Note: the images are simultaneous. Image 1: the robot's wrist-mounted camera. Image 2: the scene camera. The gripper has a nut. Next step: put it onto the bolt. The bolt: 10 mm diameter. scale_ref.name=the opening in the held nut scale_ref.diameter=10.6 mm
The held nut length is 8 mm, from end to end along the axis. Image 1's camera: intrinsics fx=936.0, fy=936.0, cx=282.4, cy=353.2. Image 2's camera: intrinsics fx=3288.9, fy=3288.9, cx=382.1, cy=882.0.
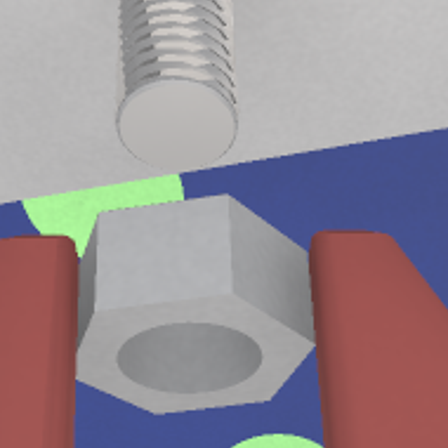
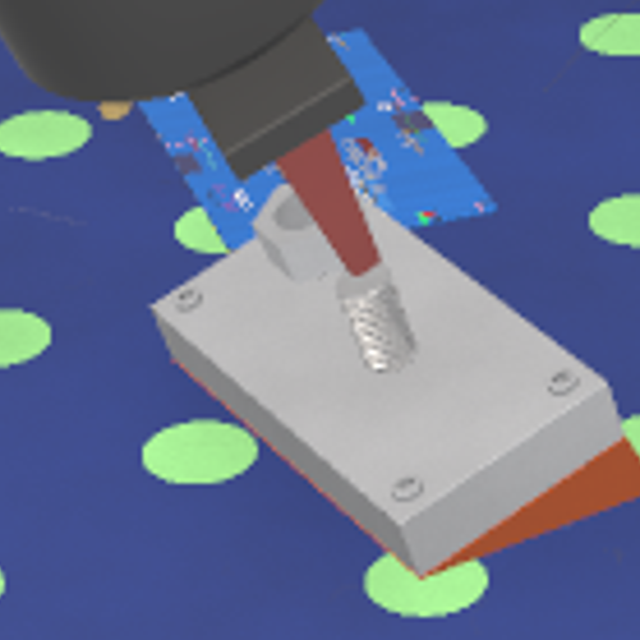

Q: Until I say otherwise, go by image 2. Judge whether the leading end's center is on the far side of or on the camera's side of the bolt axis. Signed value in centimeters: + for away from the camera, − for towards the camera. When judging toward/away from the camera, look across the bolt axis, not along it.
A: -0.11

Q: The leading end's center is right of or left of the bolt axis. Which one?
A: left

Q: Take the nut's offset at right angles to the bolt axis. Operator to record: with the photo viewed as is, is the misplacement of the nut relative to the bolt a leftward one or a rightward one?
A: Leftward

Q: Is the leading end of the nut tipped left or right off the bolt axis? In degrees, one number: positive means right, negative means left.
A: 3

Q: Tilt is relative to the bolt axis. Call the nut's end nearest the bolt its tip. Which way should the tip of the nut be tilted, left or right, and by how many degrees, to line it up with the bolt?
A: Left, 3 degrees

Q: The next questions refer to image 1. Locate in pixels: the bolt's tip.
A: [177, 129]

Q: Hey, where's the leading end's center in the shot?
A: [188, 264]

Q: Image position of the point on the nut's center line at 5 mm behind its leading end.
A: [189, 319]

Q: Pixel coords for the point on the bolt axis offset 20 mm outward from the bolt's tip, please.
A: [179, 339]

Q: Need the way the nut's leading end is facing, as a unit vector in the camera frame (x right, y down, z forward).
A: [-0.06, -0.87, 0.49]

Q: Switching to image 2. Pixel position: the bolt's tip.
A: [362, 278]

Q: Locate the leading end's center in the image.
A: [321, 246]

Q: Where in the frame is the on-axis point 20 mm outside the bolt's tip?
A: [327, 187]

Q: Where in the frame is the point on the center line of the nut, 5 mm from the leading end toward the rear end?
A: [311, 224]

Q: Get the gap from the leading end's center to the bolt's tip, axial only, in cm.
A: 1.01

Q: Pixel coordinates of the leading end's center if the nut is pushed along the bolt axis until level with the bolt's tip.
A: [339, 292]

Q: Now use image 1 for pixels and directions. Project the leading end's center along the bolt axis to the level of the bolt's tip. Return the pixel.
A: [186, 169]
